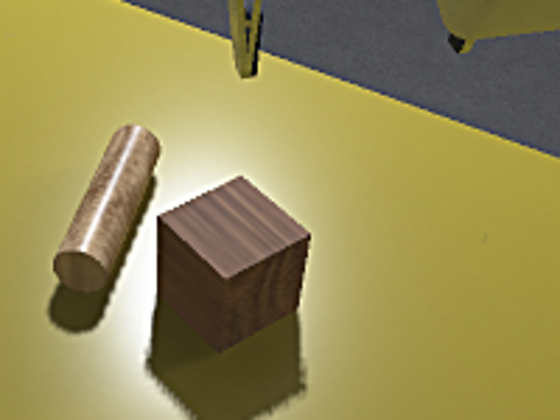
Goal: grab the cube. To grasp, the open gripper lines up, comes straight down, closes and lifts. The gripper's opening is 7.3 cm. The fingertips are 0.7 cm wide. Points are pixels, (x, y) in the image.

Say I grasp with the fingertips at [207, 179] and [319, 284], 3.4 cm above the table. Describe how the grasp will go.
It's held firmly, and lifts cleanly.
